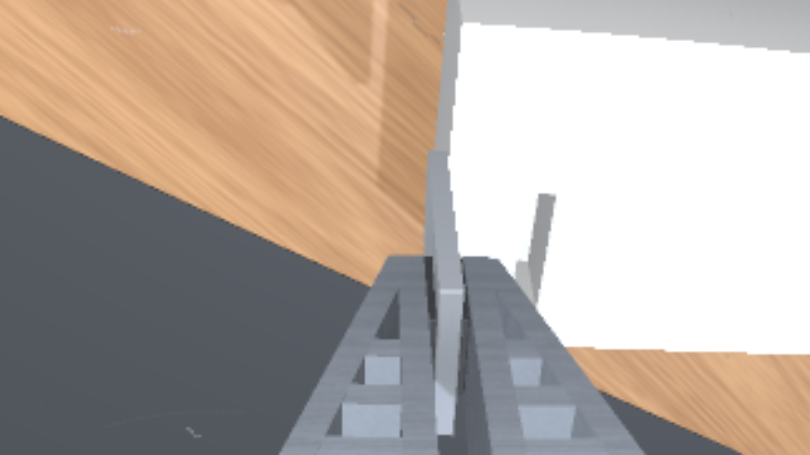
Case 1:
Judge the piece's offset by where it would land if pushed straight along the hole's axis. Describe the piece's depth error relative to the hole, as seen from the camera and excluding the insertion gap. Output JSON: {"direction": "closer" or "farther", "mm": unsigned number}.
{"direction": "closer", "mm": 13}

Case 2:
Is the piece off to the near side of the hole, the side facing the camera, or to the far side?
near

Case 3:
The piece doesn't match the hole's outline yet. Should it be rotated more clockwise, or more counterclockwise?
It should be rotated more clockwise.

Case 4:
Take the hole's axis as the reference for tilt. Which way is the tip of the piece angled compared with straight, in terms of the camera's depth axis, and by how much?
Away from the camera, 5°

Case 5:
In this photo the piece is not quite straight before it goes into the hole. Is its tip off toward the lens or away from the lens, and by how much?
Away from the lens, 5°

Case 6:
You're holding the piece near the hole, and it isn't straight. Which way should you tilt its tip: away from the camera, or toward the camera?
toward

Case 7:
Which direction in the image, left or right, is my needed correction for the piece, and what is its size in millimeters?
Right, 14 mm
